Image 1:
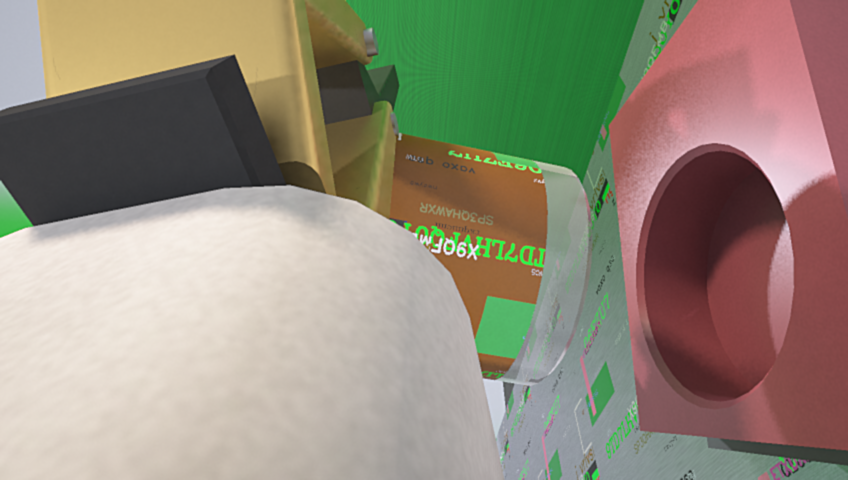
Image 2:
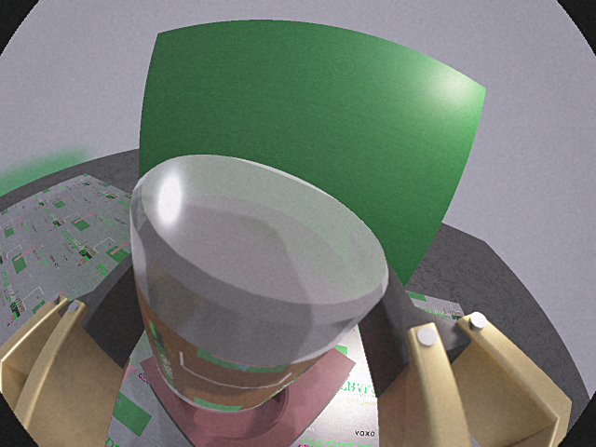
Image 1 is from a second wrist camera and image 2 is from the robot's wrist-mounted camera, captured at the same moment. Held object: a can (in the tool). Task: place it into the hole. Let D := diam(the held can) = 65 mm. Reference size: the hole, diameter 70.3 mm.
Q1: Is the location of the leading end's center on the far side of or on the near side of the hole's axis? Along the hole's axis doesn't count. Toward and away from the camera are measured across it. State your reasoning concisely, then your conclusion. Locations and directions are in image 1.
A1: Image 1: leading end at (544, 275), hole at (694, 273)
Image 2: leading end at (220, 351), hole at (231, 385)
Let g be the gap along the axis, d the offset away from image 1's camera, and s the offset downward in image 1
s ≈ 2.5 mm
In image 1 it looks 39.6 mm out along the axis: 0.86 g + 0.5 d = 39.6
In image 2 it looks 17.5 mm out along the axis: 0.3 g + 0.88 d - 0.38 s = 17.5
Solving: g = 42.2 mm, d = 6.6 mm
=> Far side

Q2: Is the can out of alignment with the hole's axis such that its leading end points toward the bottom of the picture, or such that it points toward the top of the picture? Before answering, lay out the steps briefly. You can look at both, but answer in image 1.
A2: Leading end at (544, 275)
30 mm back along its center line: (447, 257)
If it were straight, that would be at (444, 271)
The difference has a component of 13.4 px toward the top of the picture
At about 3.37 px/mm, that's 13.4 / 3.37 = 4.0 mm
Its rear end leans asin(4.0 / 30) = 8° that way, so its leading end points toward the bottom of the picture
=> Down

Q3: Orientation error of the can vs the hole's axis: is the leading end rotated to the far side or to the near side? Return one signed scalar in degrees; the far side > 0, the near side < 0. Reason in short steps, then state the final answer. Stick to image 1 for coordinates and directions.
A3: If it were straight, the can would be seen about 75° from end-on
It's seen about 70° from end-on
Its rear end leans 75 - 70 = 5° to the near side, so its leading end points to the far side
=> 5

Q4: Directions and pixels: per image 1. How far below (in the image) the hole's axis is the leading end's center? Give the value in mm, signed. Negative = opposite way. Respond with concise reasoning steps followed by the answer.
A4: Leading end at (544, 275), hole at (694, 273)
Gap along the axis ≈ 41.8 mm
Pushed straight in, it lands at (681, 281)
Its miss has a component of 8.4 px toward the bottom of the picture
Scale that way ≈ 3.38 px/mm
Offset = 8.4 / 3.38 = 2.5 mm
=> 2.5

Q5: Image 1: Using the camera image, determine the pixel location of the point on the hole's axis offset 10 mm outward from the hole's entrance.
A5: (660, 272)

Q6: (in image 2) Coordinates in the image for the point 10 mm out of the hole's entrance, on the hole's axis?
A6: (231, 381)

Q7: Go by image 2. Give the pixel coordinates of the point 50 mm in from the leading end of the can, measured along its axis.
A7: (241, 288)

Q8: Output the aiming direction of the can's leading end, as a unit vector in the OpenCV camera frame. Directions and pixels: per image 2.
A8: [-0.39, 0.82, 0.42]

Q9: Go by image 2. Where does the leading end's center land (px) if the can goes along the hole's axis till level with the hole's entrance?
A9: (223, 378)
